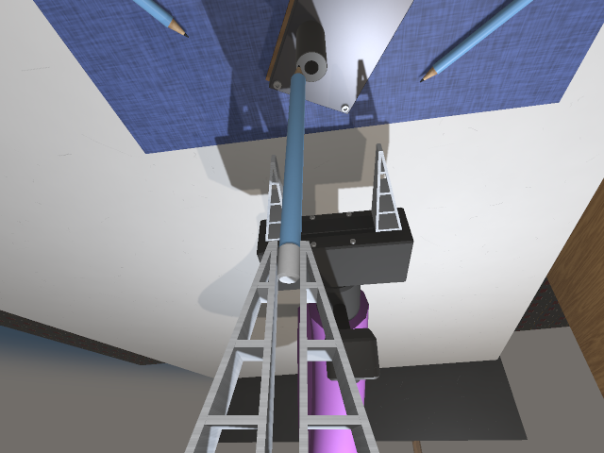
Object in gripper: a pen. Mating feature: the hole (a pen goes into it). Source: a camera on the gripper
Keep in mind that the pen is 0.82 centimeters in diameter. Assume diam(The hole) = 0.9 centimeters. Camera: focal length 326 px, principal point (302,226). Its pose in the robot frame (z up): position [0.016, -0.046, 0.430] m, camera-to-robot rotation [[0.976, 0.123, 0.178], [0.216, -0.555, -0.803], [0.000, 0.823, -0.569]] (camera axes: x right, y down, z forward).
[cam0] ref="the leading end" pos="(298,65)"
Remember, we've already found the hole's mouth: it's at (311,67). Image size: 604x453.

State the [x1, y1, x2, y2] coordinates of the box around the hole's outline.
[304, 60, 318, 74]
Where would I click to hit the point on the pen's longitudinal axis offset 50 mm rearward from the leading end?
(296,123)
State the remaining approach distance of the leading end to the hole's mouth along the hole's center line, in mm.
12 mm
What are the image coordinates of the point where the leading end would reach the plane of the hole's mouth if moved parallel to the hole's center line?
(299,54)
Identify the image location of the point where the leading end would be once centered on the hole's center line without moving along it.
(311,78)
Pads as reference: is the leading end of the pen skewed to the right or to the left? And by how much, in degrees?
Right, 1.3 degrees
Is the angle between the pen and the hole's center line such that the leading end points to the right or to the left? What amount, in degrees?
Right, 1.4 degrees
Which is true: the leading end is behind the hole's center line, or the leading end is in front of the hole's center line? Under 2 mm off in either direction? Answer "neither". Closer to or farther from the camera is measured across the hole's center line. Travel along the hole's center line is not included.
In front
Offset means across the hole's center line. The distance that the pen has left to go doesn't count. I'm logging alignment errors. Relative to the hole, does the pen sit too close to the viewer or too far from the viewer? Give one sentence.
It sits too close to the viewer.
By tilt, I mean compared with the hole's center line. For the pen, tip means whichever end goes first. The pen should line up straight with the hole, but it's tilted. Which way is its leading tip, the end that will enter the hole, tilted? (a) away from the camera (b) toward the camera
b
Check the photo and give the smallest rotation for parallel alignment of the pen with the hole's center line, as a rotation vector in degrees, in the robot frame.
[-2, 1, 0]
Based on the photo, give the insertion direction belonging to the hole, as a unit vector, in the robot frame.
[0.00, 0.00, -1.00]
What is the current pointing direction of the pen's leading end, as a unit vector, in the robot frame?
[0.02, 0.03, -1.00]
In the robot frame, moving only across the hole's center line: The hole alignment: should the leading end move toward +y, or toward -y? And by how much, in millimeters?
-y, 6 mm
